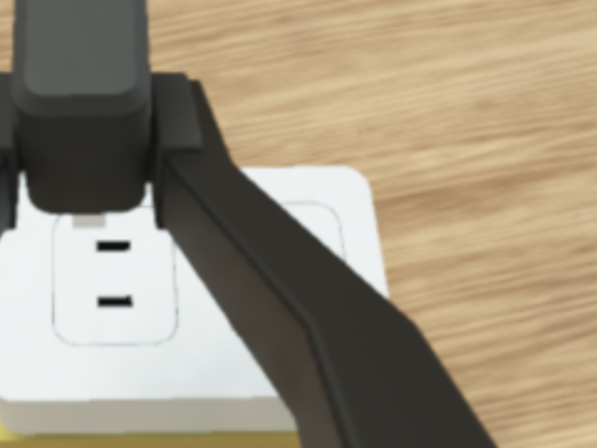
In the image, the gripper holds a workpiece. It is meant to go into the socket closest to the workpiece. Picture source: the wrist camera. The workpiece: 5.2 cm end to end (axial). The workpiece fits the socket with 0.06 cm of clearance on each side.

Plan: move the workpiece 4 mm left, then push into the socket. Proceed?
No. That move goes the wrong way. Shift the workpiece 4 mm right. Then slide it straight in.
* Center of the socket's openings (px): (114, 273)
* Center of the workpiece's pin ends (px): (89, 195)
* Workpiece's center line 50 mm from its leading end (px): (80, 30)
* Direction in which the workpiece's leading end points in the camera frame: [0.04, 0.56, 0.83]
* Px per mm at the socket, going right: 4.8
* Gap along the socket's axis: 34 mm
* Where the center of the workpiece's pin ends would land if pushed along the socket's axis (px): (94, 273)
